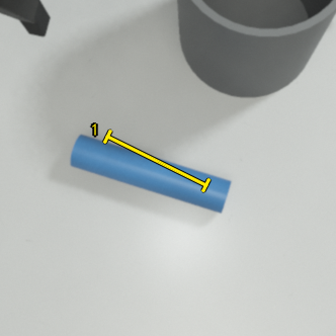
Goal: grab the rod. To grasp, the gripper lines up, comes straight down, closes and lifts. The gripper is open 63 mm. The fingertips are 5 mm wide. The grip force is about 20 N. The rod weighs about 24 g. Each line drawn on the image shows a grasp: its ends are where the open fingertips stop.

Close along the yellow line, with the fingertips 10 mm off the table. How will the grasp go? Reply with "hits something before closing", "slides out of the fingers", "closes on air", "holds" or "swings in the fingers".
hits something before closing
